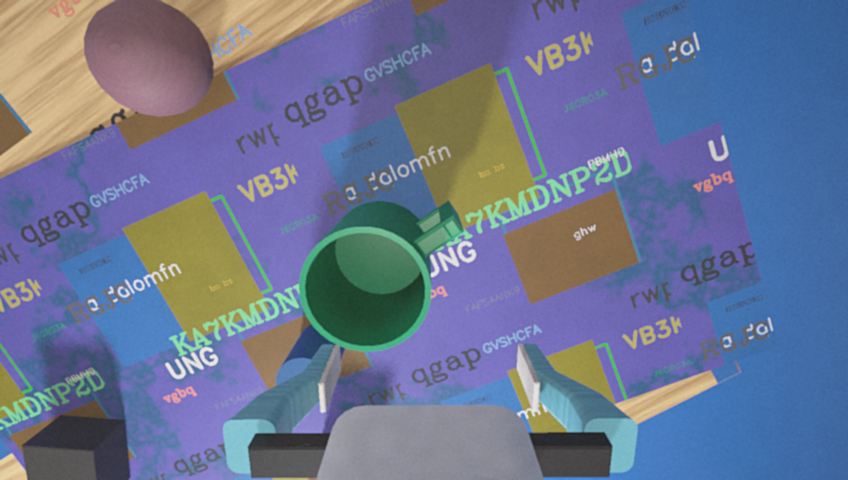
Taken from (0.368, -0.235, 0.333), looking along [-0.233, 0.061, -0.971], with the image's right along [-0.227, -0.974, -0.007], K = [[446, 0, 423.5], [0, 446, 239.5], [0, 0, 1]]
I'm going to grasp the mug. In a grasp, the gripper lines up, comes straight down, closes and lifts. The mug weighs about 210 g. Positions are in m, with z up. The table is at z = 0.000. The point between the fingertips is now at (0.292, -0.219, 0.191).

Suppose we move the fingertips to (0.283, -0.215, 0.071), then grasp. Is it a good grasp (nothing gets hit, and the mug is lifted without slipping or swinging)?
Yes.
